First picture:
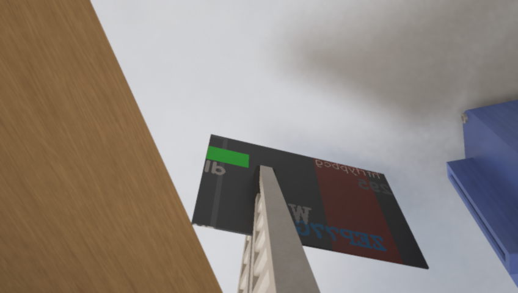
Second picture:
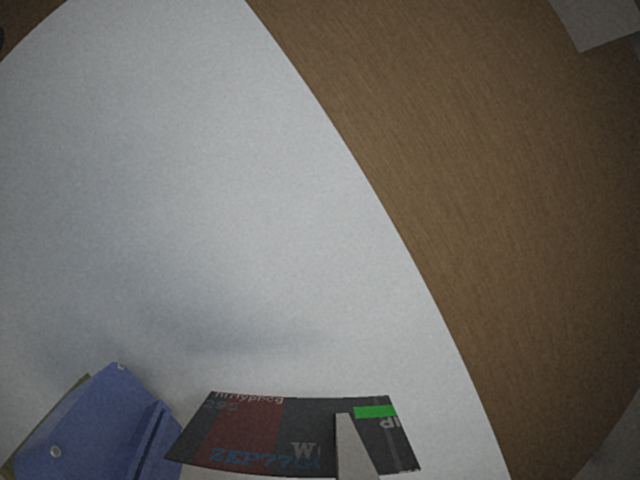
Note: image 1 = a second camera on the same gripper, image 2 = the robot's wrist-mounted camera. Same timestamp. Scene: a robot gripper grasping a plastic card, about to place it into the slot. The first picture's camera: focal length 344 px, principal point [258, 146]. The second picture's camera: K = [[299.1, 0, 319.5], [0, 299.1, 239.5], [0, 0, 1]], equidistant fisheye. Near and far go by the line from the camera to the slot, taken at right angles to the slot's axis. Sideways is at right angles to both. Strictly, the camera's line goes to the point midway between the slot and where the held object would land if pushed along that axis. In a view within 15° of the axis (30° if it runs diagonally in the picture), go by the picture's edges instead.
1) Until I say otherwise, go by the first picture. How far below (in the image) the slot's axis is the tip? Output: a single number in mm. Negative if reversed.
-1
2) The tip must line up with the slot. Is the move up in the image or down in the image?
Down
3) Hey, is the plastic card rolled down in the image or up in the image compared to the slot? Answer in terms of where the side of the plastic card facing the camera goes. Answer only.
Down
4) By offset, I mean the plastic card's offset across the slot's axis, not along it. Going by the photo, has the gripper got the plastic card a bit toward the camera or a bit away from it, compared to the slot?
A bit away from the camera, 1 mm.
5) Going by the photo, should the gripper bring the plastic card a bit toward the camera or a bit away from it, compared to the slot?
A bit toward the camera, 1 mm.
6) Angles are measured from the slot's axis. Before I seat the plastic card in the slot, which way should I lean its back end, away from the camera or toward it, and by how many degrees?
Away from the camera, by 30 degrees.
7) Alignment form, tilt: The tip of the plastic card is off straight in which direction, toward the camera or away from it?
The tip is off straight by 30° away from the camera.
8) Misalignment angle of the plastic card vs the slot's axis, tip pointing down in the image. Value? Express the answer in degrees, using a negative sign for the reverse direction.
18
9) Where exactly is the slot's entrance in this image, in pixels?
[471, 207]
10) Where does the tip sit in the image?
[402, 214]
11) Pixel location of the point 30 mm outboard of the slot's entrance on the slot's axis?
[393, 218]
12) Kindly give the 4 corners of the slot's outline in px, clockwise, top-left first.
[449, 171], [504, 254], [504, 259], [449, 175]
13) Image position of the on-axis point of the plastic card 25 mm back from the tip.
[348, 202]
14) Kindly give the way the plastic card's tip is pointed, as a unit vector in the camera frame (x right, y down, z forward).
[0.96, 0.22, 0.15]
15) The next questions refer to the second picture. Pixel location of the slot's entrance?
[150, 442]
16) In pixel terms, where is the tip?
[190, 420]
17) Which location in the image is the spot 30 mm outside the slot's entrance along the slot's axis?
[197, 418]
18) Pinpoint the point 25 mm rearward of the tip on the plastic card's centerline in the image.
[248, 427]
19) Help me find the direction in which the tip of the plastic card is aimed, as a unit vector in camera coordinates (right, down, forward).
[-1.00, 0.00, 0.00]
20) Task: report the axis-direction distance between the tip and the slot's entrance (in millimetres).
26
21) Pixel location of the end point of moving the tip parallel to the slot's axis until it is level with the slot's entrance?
[151, 439]
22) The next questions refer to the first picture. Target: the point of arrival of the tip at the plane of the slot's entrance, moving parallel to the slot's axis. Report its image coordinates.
[470, 205]
